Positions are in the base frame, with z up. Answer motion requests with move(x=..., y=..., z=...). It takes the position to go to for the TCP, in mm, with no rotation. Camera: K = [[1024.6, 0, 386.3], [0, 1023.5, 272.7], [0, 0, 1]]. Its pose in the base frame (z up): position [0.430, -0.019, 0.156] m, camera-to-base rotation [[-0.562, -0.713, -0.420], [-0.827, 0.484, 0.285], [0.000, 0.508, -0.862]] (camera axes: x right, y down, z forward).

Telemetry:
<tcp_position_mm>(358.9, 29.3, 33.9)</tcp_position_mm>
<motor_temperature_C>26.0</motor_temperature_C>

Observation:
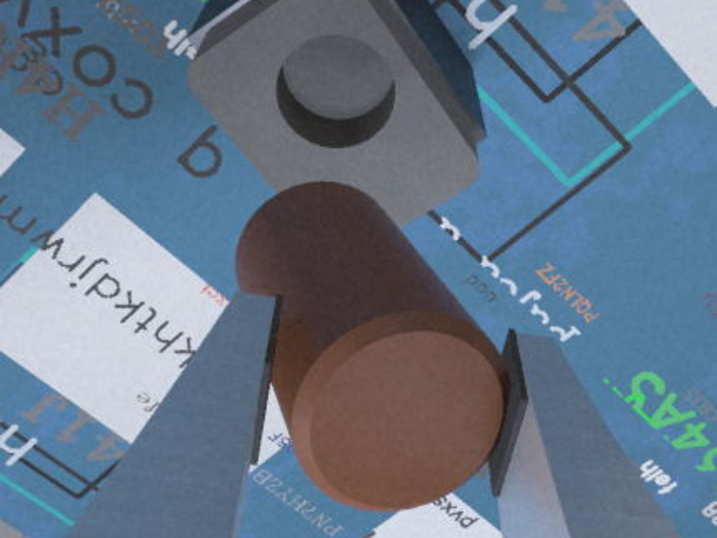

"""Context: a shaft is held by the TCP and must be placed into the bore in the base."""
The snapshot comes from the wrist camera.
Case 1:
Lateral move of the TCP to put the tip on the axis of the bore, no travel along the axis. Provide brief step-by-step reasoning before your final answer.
Now at (358.9, 29.3, 33.9)
Move by (-0.1, 0.1, 0.0)
x: 358.9 - 0.1 = 358.8
y: 29.3 + 0.1 = 29.4
z: 33.9 + 0.0 = 33.9
Final answer: move(x=358.8, y=29.4, z=33.9)
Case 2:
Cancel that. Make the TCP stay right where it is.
move(x=358.9, y=29.3, z=33.9)
